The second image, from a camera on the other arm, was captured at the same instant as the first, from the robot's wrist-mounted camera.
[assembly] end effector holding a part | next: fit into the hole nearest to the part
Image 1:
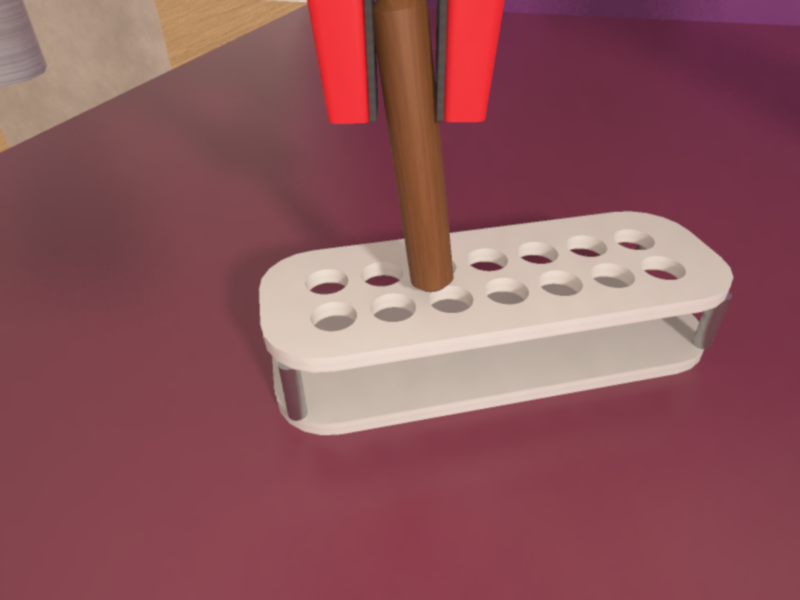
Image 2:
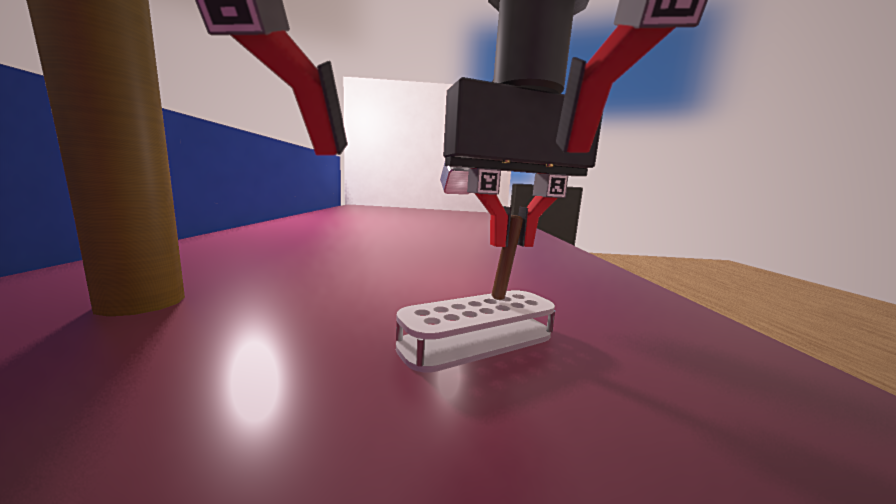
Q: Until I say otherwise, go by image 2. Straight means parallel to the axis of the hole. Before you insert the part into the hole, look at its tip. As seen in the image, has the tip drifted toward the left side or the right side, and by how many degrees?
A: The left side, 7 degrees
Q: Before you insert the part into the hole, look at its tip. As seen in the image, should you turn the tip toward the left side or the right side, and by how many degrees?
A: The right side, 7 degrees
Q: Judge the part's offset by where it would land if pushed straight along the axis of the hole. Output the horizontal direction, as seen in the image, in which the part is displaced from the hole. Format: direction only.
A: right
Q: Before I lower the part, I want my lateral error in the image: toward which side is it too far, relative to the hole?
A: The right.
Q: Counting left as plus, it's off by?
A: -5 mm
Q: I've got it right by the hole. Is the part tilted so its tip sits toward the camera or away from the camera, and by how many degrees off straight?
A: Tip toward the camera, 2°
